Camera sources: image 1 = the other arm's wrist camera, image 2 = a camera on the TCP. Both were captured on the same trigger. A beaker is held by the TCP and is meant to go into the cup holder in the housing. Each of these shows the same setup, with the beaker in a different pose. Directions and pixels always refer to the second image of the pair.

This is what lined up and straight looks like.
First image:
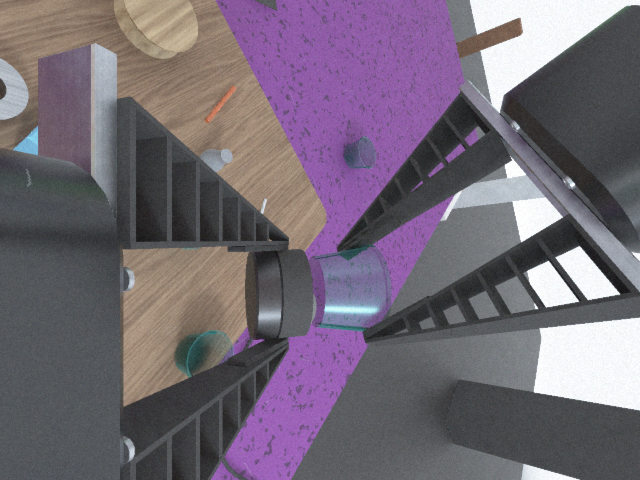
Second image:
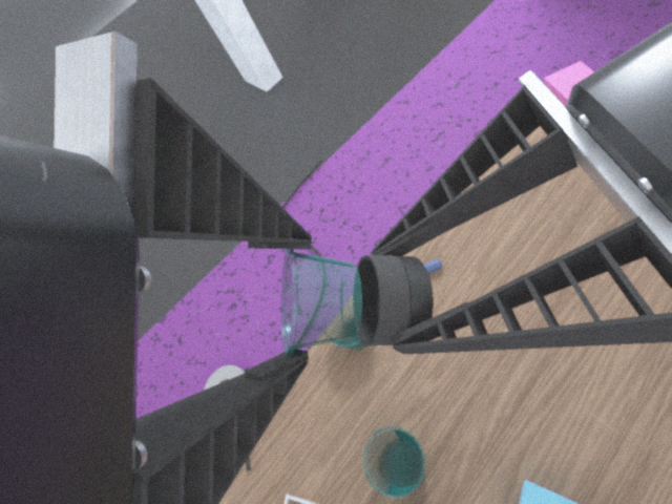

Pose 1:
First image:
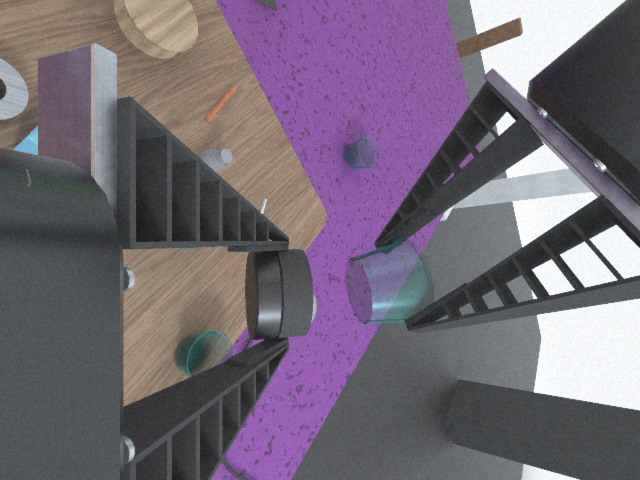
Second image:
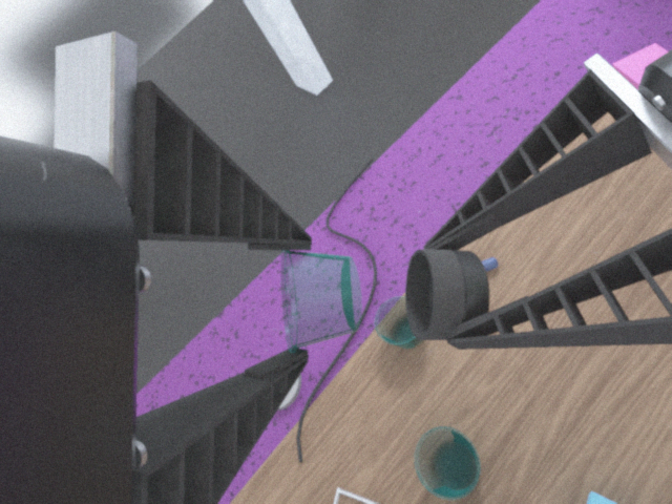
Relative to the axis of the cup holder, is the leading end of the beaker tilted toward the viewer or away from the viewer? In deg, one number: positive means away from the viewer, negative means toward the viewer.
5.9
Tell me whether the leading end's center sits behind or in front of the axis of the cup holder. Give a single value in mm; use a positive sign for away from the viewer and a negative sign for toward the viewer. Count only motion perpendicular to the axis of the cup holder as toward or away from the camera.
2
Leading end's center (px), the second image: [351, 293]

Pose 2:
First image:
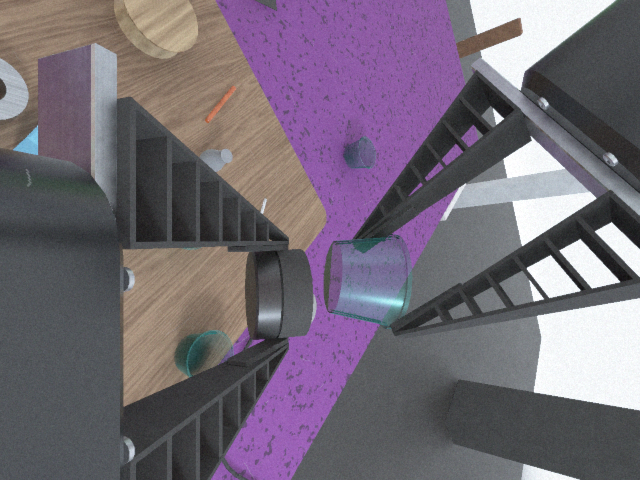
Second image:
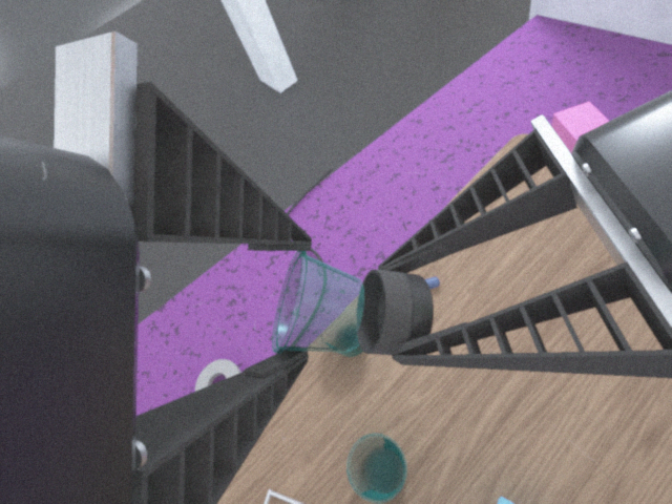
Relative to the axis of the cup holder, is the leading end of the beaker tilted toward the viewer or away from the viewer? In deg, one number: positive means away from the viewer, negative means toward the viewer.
1.9
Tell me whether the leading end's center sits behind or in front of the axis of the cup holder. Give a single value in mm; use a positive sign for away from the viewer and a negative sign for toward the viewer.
-10
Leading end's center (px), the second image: [349, 314]
